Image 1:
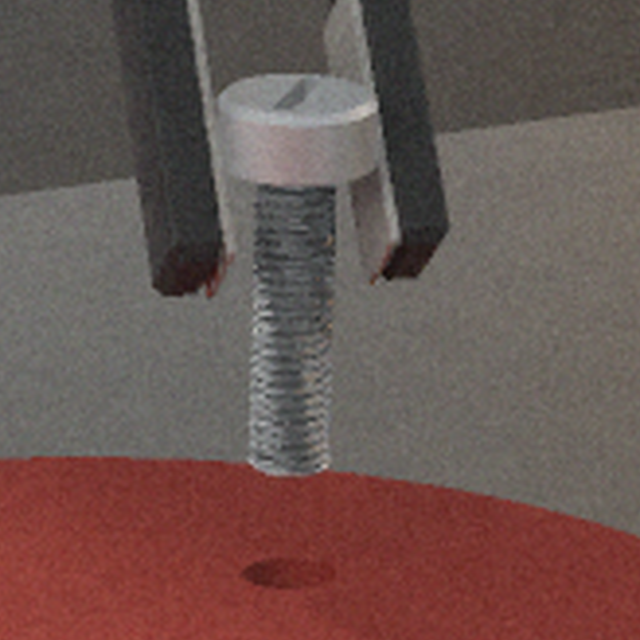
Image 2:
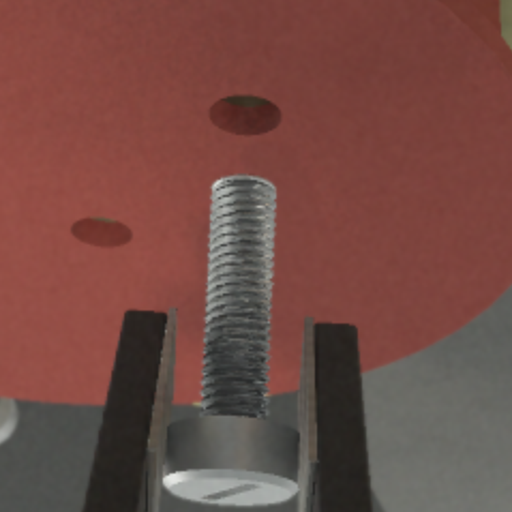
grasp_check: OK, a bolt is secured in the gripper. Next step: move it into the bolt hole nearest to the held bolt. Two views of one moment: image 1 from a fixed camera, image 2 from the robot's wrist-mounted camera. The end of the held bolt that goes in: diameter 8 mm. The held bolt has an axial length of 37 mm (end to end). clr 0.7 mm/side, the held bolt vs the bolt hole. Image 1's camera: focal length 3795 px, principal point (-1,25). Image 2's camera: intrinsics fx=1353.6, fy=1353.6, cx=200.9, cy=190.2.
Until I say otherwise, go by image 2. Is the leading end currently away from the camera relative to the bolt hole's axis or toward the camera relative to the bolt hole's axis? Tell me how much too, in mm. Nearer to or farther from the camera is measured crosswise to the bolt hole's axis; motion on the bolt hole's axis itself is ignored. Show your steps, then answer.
Image 2: leading end at (244,186), bolt hole at (245,115)
Image 1: leading end at (289,463), bolt hole at (288,573)
Let g be the gap along the axis, d the offset away from image 2's camera, and s the offset to the right in image 2
s ≈ 0.4 mm
In image 2 it looks 8.6 mm out along the axis: 0.84 g + 0.55 d = 8.6
In image 1 it looks 10.5 mm out along the axis: 0.95 g - 0.31 d + 0.07 s = 10.5
Solving: g = 10.8 mm, d = -0.8 mm
So: toward, 0.8 mm
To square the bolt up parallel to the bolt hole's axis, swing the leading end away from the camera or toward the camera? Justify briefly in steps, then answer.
Leading end at (244,186)
30 mm back along its center line: (233,428)
If it were straight, that would be at (229,419)
The difference has a component of 9.4 px away from the camera
At about 3.16 px/mm, that's 9.4 / 3.16 = 3.0 mm
Its rear end leans asin(3.0 / 30) = 6° that way, so its leading end points toward the camera
So: away
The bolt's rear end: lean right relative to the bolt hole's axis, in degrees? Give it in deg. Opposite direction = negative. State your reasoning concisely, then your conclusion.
Leading end at (244,186)
30 mm back along its center line: (233,428)
If it were straight, that would be at (229,419)
The difference has a component of 4.9 px right
At about 8.95 px/mm, that's 4.9 / 8.95 = 0.5 mm
Its rear end leans asin(0.5 / 30) = 1° that way, so its leading end points left
So: 1
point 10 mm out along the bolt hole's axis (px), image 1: (286,473)
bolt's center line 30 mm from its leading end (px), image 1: (296,167)
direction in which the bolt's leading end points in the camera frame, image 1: [0.00, 0.96, 0.27]
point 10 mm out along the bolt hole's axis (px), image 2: (240,183)
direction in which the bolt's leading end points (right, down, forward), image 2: [0.05, -0.91, 0.41]
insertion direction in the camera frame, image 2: [0.07, -0.86, 0.50]
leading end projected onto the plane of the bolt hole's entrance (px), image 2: (248,112)
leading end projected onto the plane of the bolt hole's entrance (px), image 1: (291,570)
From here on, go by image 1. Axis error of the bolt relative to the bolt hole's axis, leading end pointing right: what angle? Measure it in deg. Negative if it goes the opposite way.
-2
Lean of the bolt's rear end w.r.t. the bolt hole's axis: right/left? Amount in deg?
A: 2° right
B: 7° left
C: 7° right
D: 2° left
A
